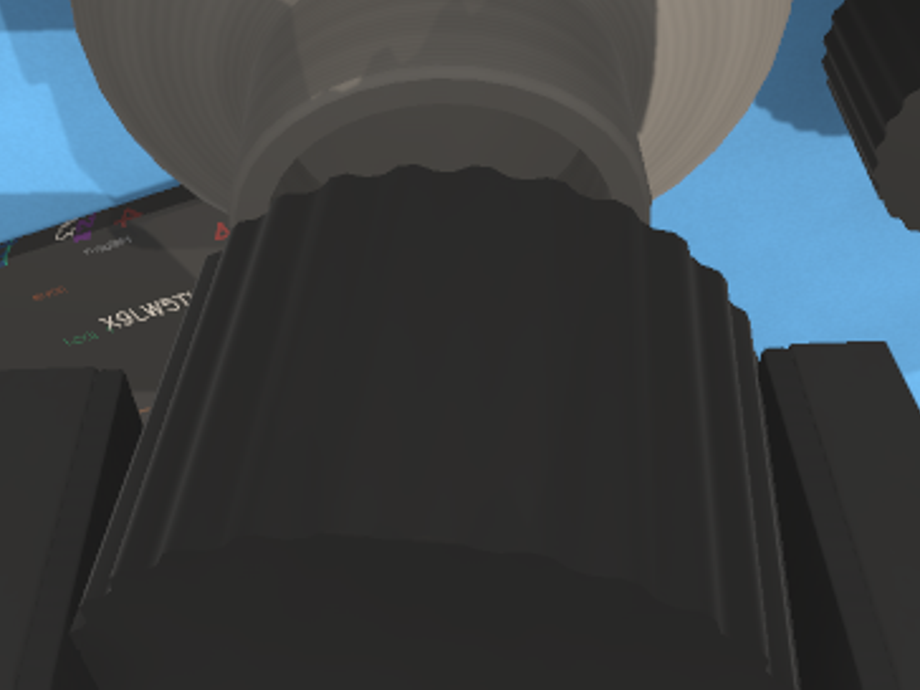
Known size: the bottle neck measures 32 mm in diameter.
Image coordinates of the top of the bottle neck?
[441, 234]
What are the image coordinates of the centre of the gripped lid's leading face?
[467, 366]
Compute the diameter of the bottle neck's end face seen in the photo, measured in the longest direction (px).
408
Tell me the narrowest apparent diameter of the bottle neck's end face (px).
276
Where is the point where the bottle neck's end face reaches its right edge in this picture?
[643, 226]
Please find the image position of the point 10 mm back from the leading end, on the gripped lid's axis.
[451, 505]
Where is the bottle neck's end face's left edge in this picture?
[238, 242]
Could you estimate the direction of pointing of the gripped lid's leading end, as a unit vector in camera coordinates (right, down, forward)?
[0.10, -0.64, 0.76]
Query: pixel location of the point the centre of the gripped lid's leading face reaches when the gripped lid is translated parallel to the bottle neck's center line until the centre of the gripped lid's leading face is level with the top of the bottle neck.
[460, 230]
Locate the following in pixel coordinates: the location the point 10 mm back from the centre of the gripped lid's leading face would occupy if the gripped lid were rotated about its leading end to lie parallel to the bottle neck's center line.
[473, 506]
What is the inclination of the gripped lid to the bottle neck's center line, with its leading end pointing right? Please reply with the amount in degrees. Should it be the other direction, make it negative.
8
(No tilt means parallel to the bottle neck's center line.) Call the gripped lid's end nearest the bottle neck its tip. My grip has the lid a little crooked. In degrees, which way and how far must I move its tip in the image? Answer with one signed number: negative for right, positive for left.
8°
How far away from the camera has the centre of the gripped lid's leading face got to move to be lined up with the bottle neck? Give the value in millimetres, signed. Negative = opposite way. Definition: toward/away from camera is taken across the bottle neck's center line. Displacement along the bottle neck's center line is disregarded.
0
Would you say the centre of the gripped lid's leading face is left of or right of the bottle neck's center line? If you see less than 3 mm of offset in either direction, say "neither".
neither
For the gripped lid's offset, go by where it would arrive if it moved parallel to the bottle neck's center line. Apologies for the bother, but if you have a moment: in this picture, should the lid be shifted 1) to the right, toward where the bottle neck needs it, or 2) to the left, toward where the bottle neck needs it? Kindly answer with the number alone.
2
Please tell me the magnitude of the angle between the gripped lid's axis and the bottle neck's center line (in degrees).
8
